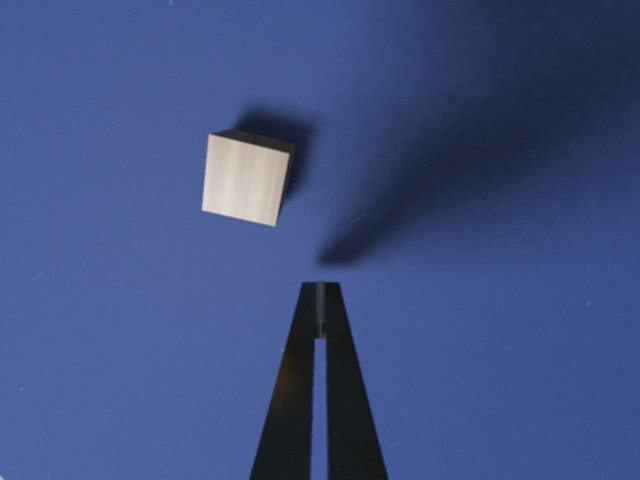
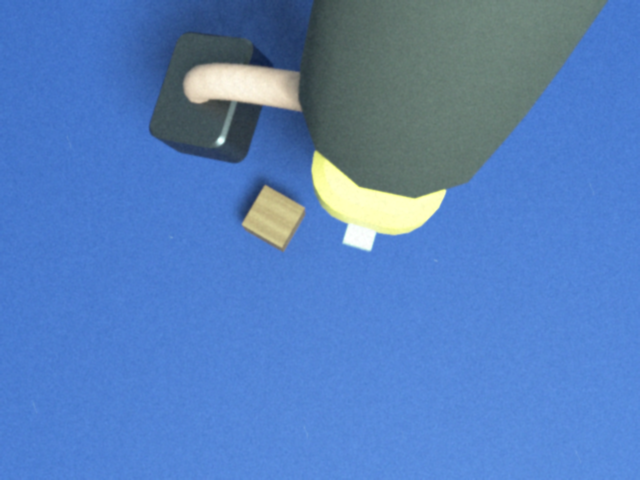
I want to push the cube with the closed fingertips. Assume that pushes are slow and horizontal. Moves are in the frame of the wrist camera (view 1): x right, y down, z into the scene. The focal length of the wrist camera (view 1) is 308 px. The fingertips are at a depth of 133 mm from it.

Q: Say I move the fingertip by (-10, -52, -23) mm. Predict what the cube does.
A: It slides, and turns counterclockwise by about 20° (seen from above).

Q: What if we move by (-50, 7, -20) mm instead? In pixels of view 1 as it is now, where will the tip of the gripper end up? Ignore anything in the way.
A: (185, 315)
